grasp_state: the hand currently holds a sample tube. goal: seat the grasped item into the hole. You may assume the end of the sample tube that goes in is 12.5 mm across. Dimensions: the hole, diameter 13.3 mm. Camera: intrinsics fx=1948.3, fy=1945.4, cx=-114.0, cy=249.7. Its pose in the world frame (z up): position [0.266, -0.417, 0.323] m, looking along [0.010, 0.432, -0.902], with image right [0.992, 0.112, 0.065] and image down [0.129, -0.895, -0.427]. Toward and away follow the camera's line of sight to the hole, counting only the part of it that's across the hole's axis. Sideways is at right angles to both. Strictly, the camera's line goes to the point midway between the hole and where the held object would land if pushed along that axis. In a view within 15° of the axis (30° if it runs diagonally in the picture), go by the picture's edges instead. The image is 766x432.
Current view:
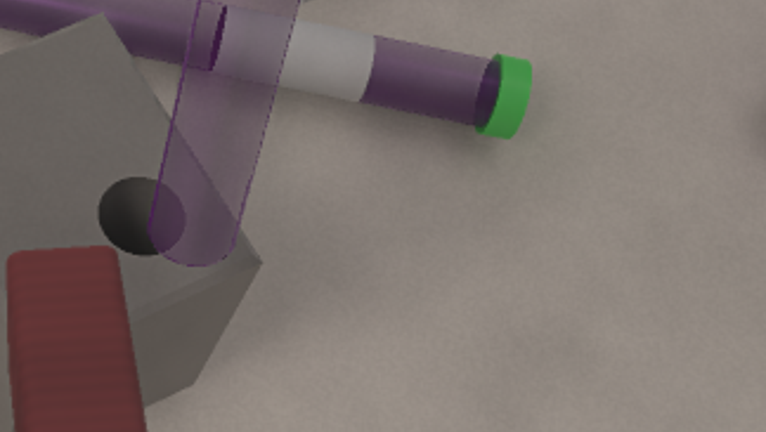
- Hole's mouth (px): (141, 216)
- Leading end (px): (190, 238)
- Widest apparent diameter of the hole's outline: 89 px
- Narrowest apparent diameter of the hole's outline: 77 px
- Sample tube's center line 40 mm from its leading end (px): (245, 14)

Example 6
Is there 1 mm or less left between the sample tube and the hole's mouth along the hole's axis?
No
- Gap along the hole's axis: 13.4 mm
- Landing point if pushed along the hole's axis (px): (171, 278)

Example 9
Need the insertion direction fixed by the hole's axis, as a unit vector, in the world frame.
[0.00, 0.00, -1.00]

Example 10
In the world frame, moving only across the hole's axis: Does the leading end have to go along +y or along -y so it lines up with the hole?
+y

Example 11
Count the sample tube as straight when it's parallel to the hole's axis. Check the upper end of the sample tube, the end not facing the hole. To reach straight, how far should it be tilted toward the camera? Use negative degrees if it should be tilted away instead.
19°

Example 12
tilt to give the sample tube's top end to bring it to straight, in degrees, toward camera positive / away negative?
+19°

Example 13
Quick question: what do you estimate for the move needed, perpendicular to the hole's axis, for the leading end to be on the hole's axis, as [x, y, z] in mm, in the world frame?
[-5.0, 9.6, 0.0]

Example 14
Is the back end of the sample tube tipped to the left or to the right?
left

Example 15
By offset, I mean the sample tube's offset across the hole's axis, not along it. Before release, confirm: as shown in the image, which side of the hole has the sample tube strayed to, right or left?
Right

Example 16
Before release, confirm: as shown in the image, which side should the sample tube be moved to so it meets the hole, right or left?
Left

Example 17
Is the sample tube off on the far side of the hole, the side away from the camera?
No

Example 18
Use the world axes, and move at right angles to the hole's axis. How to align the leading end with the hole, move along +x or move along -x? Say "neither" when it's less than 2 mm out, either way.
-x
